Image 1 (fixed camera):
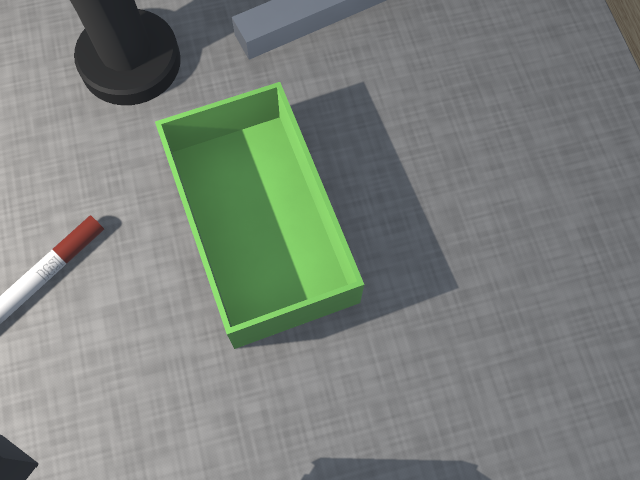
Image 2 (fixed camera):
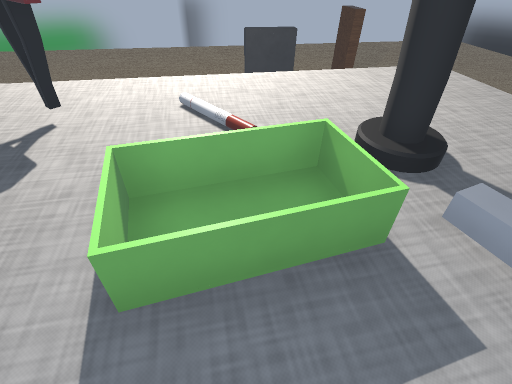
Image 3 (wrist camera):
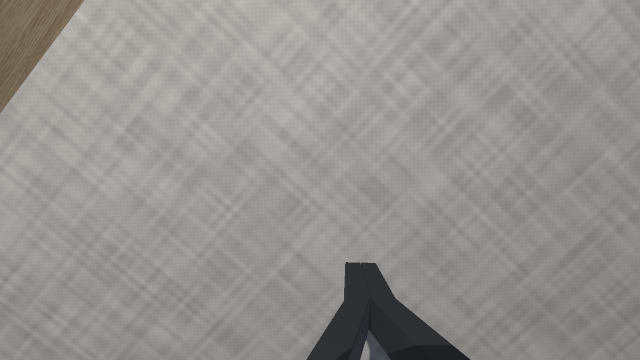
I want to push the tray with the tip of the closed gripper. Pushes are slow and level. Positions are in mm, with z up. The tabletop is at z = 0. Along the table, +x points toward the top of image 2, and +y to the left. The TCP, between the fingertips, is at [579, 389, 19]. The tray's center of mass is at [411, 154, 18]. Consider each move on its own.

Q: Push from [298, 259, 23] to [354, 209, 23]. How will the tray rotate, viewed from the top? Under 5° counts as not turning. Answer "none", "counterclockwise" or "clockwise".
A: none

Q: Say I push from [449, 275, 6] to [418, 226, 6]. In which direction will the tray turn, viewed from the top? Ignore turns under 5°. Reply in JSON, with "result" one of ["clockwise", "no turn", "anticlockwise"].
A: {"result": "anticlockwise"}

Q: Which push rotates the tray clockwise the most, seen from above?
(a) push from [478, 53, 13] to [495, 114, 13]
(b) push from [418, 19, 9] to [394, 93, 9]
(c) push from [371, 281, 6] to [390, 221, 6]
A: (b)

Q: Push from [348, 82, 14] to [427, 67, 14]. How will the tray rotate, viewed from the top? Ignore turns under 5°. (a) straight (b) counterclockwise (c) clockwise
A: b

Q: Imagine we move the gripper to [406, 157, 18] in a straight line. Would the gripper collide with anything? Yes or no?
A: Yes

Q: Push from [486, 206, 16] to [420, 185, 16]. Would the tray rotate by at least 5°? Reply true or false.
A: true
